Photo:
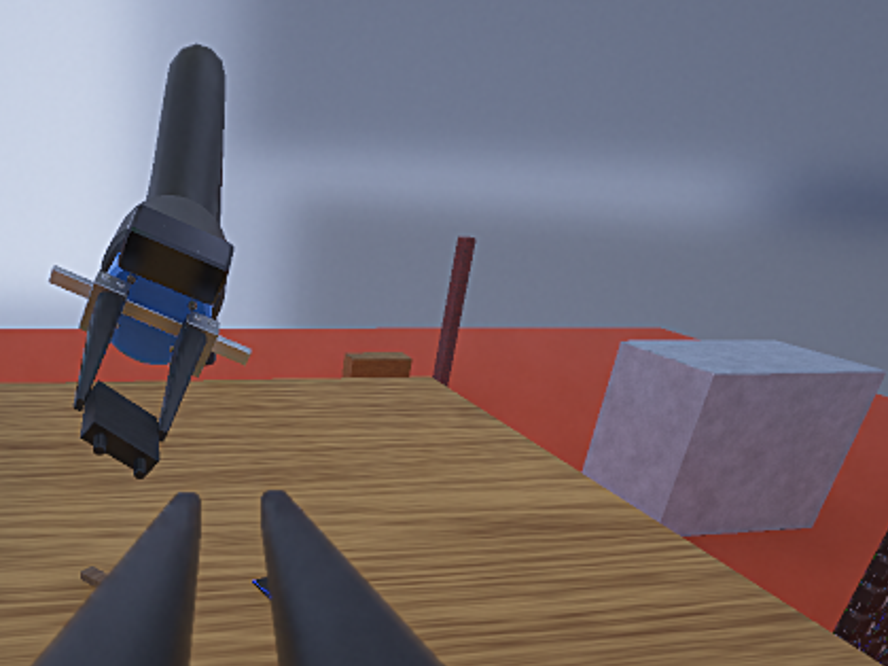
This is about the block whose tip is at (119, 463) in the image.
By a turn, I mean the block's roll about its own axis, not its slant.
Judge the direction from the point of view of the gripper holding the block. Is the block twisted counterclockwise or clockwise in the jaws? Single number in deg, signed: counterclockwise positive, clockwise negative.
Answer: 16
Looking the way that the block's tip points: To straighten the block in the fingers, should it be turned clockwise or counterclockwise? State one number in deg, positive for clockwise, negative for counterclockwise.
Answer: 16
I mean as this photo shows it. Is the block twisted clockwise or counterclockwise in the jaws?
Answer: clockwise
